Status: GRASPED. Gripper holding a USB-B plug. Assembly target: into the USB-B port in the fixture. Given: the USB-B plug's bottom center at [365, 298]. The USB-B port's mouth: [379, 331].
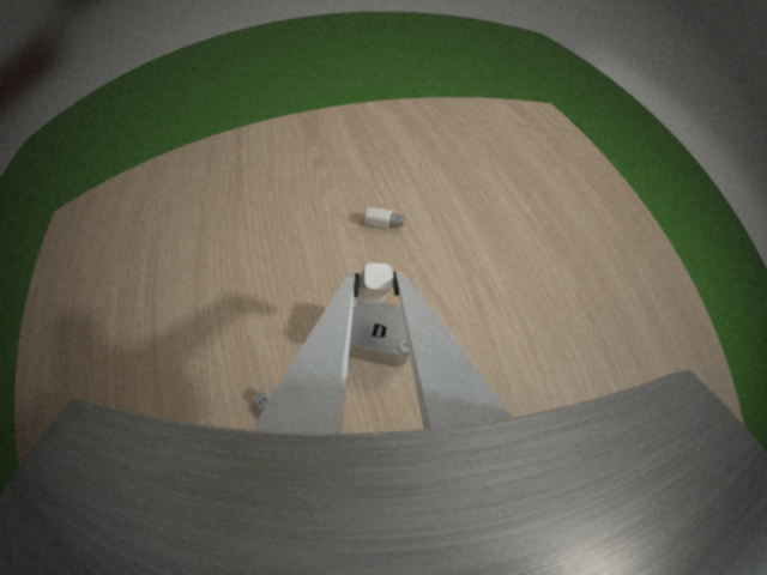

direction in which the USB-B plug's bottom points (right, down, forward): [-0.25, 0.33, 0.91]
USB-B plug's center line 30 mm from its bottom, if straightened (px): [365, 268]
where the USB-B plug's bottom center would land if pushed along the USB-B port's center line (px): [365, 316]

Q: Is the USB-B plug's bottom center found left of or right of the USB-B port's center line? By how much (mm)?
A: left, 9 mm

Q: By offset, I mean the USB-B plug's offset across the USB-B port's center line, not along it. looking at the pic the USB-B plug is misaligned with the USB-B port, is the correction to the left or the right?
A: to the right

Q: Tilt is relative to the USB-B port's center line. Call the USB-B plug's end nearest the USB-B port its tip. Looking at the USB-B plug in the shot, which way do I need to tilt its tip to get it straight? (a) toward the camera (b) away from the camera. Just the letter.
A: a

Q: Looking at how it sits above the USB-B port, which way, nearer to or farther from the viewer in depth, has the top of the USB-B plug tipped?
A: Toward the viewer

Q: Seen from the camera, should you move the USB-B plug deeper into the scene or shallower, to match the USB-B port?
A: Shallower

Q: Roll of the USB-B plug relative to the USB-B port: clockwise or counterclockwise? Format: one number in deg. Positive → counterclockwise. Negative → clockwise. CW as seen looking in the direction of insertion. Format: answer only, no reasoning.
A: 15

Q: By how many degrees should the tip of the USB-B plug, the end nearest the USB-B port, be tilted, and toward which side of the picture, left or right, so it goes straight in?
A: 11° to the right
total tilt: 13°
